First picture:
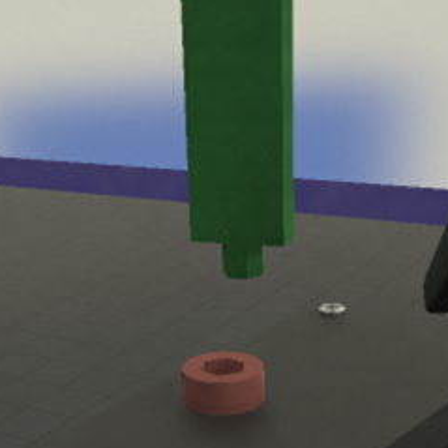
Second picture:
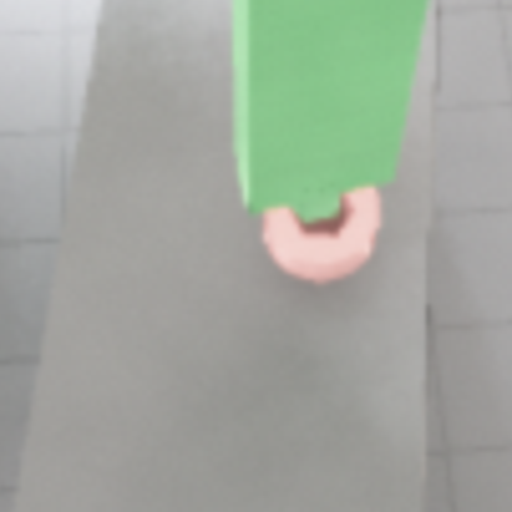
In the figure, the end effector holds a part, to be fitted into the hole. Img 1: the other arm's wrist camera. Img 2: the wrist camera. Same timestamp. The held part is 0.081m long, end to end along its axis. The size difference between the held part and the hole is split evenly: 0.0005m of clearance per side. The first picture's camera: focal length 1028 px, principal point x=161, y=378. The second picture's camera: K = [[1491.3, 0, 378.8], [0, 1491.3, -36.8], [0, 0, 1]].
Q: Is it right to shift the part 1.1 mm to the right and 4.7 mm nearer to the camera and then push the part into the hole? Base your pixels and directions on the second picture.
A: No. That move goes the wrong way. Turn the part 19° clockwise, as seen from its rear end. Move the part 1.1 mm to the right and 4.7 mm further from the camera. Then guide it straight in.
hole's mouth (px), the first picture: x=222, y=366
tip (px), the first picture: x=242, y=274
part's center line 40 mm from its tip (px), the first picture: x=237, y=15
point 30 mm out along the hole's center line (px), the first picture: x=216, y=188
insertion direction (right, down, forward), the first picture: [0.05, 0.92, 0.38]
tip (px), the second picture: x=313, y=194
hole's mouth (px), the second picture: x=321, y=208
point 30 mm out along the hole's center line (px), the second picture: x=331, y=96
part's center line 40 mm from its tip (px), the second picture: x=328, y=16
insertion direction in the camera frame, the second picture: [-0.07, 0.52, 0.85]
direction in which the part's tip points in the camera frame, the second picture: [-0.07, 0.52, 0.85]
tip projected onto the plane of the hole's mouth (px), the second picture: x=309, y=244
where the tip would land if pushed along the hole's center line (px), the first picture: x=244, y=359

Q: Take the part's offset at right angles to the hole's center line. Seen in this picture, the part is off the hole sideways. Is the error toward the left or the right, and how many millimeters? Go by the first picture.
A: Toward the right, 3.7 mm

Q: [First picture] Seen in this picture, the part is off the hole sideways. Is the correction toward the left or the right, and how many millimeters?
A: Toward the left, 3.7 mm
